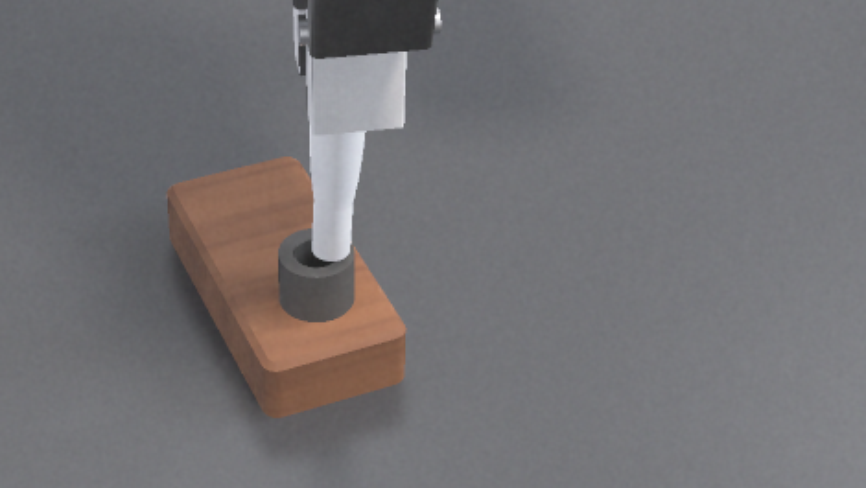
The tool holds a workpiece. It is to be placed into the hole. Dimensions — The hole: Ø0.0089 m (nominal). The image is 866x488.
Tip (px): (330, 250)
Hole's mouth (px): (316, 252)
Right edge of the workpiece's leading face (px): (350, 250)
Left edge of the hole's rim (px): (294, 252)
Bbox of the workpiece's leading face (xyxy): [311, 238, 350, 262]
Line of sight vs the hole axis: 50 degrees
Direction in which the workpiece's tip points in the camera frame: [-0.06, 0.82, 0.57]
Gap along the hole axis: 2.4 mm
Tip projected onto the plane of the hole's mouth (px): (330, 259)

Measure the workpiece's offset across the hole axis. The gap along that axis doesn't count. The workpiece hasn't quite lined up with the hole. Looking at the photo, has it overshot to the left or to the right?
It has overshot to the right.

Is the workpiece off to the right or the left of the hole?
It's off to the right.

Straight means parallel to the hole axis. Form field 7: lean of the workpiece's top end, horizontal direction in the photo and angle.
Right, 3°

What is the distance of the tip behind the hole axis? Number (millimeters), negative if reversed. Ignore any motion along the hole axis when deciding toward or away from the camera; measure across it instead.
-2.1

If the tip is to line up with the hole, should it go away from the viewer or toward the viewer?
Away

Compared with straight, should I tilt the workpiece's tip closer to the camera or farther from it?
Farther from the camera.
